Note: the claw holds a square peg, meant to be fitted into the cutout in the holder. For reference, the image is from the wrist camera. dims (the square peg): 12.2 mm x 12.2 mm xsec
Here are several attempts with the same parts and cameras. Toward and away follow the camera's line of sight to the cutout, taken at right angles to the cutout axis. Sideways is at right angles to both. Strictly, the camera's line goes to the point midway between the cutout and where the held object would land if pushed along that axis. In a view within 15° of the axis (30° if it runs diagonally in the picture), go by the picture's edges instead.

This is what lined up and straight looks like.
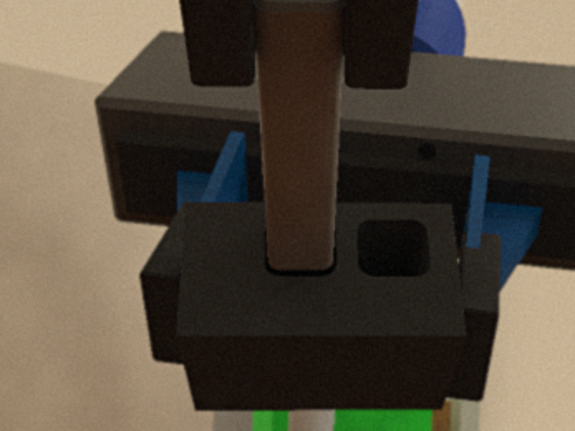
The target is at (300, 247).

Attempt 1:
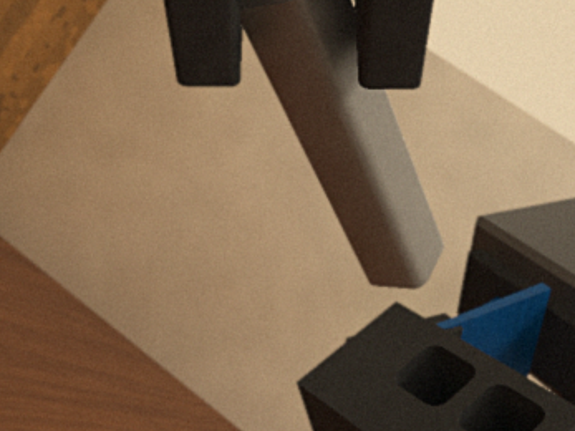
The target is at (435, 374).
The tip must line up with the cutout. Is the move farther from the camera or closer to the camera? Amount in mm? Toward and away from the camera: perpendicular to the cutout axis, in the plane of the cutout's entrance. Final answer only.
0.5 mm closer
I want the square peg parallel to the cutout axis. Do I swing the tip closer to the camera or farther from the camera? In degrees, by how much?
1° closer

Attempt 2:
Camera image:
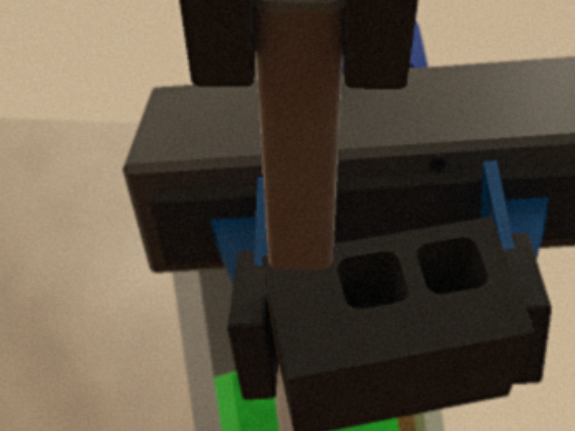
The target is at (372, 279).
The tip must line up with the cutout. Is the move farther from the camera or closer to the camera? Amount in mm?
6.2 mm farther
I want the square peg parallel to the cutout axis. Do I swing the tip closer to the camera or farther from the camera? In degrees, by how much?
1° farther

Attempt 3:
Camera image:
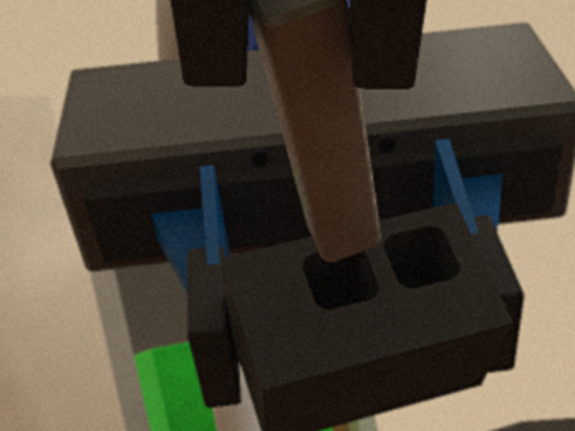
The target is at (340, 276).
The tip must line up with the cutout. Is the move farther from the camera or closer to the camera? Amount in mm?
2.4 mm closer
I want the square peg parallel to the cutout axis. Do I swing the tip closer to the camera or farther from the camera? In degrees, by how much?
1° closer

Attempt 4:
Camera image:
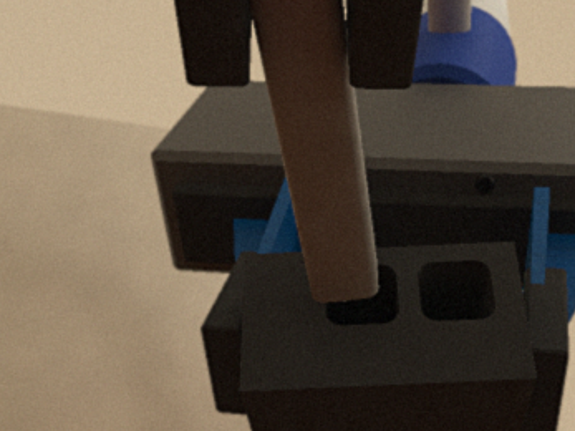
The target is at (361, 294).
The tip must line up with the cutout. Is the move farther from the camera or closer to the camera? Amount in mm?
0.4 mm closer
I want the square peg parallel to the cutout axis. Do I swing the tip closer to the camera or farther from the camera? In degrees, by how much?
10° farther

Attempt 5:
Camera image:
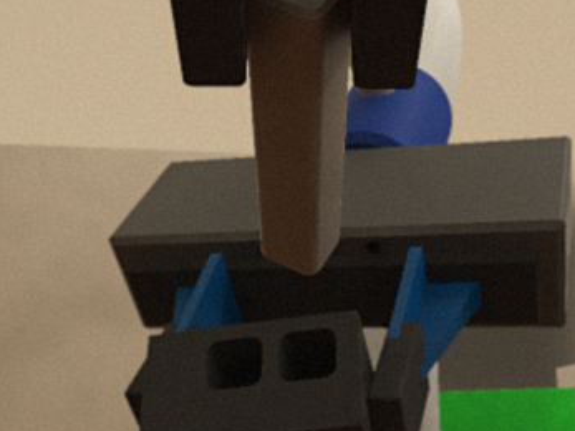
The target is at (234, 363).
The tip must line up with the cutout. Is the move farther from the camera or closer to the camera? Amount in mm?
10.1 mm farther
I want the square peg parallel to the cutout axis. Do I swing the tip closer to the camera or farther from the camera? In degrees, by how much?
6° closer

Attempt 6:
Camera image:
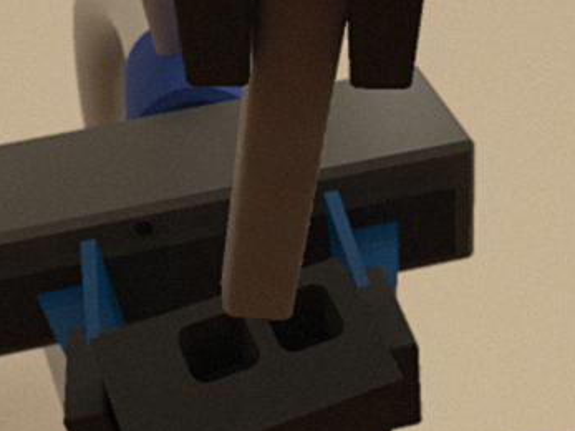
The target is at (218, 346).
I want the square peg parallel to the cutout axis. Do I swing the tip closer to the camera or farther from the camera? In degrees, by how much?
18° farther

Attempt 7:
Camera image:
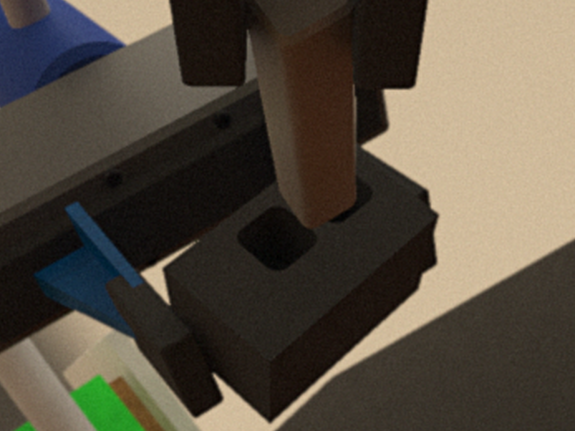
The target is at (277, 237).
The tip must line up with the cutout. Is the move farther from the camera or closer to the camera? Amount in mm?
0.2 mm farther
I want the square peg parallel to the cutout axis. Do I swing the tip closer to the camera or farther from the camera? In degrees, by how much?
13° closer
